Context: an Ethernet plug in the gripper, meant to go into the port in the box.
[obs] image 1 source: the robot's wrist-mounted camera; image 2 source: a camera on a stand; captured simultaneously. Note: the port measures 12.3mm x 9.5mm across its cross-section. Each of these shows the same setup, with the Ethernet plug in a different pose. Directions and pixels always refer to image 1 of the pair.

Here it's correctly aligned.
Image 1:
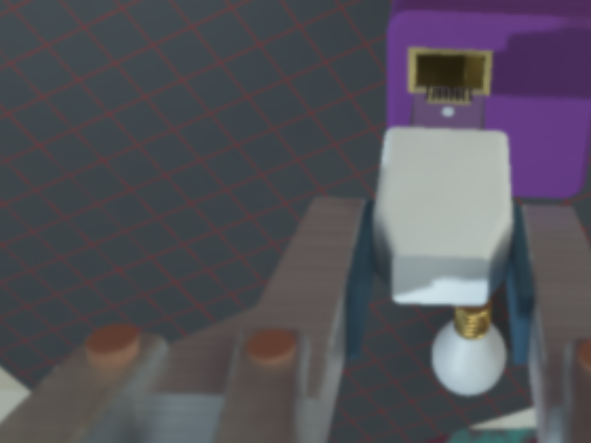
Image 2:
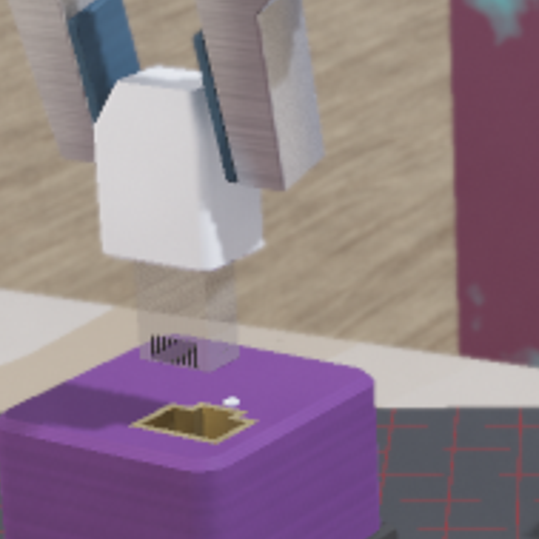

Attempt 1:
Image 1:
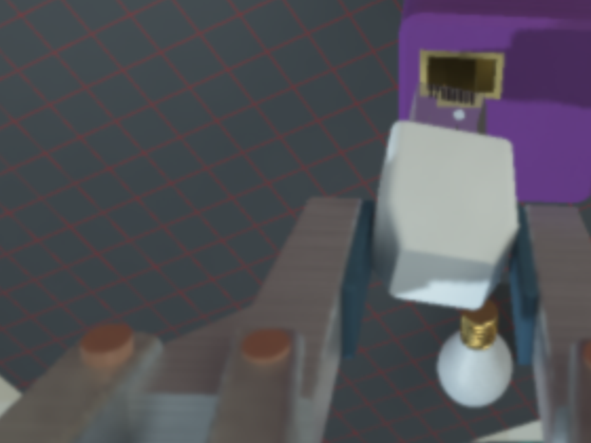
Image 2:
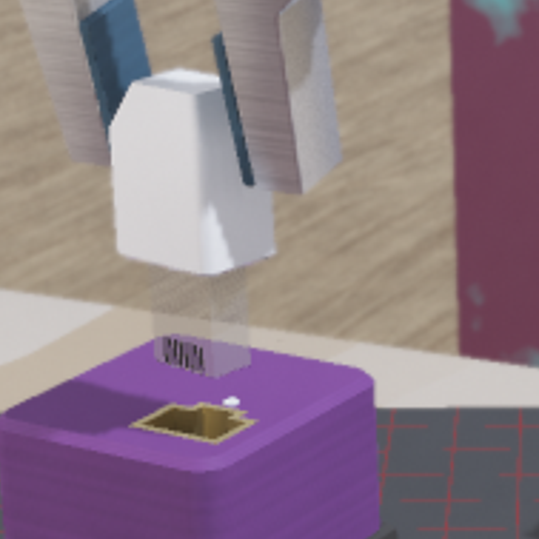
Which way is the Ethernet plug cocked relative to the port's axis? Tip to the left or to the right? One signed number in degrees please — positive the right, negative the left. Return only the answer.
0
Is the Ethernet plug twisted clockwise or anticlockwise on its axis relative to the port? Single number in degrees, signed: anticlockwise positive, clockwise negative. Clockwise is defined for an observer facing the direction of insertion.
-10
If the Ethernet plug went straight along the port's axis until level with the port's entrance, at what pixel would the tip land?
(449, 74)

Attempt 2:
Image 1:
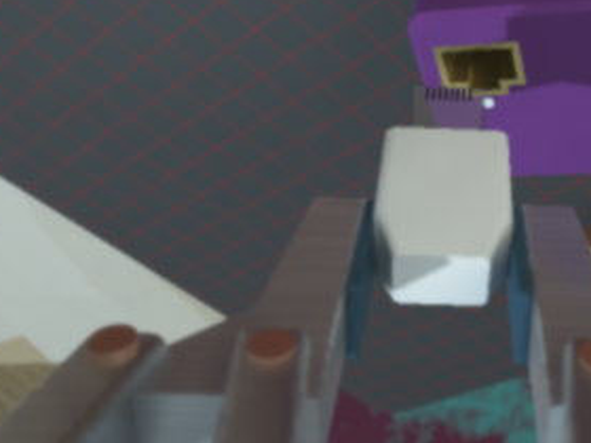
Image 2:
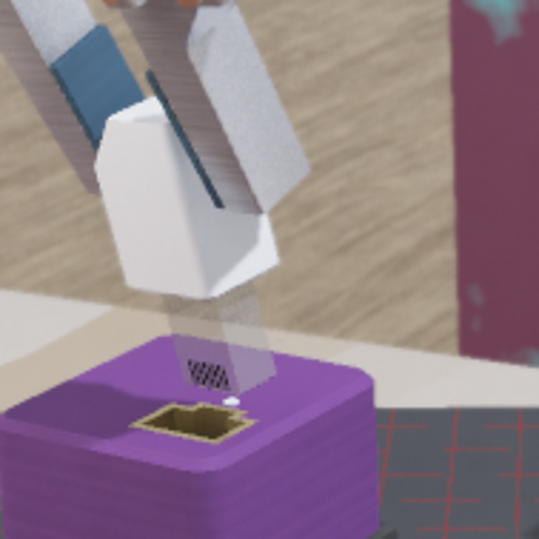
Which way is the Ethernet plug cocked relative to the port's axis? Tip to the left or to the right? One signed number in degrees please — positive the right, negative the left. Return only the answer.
-5
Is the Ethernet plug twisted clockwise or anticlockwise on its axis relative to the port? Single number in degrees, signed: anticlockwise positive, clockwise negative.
-13
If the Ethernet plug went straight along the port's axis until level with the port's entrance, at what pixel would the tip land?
(453, 76)

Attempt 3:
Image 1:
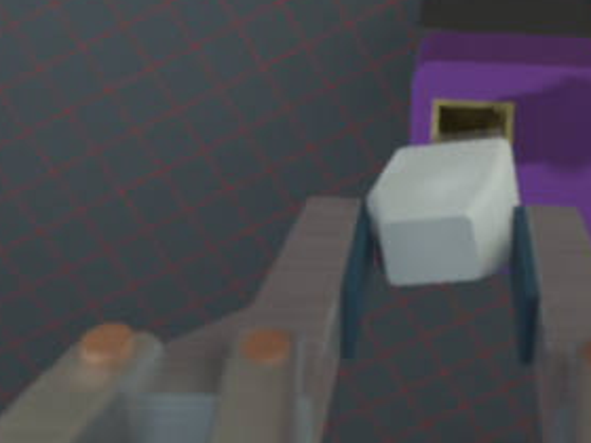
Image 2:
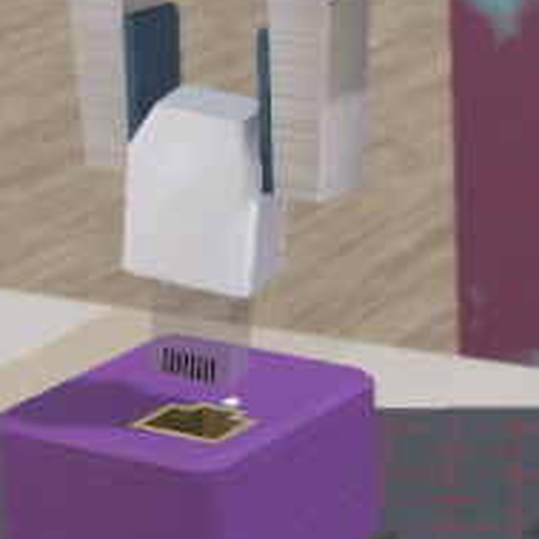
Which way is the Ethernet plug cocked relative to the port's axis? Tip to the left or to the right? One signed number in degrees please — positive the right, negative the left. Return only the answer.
9
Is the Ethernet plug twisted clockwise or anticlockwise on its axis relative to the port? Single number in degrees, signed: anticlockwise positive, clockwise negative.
12
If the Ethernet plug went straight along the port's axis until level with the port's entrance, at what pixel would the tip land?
(470, 134)

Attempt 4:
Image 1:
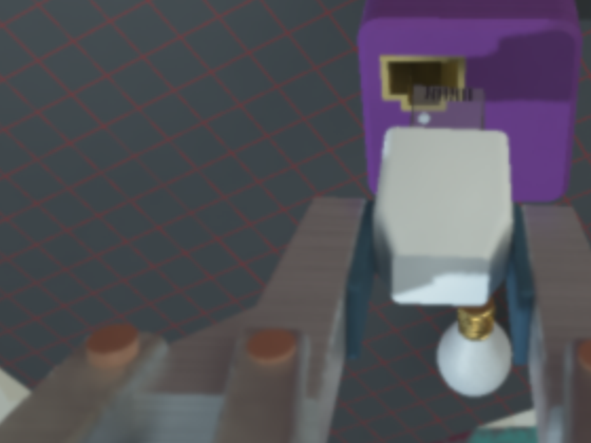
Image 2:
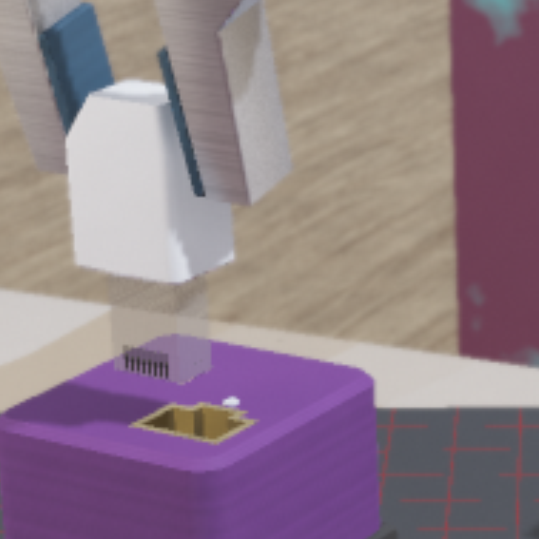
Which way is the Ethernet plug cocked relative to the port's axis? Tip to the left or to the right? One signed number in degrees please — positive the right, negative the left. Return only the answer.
0
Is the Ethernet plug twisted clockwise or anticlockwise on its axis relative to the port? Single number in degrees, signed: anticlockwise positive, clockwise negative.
-2
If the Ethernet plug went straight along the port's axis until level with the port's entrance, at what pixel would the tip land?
(449, 78)
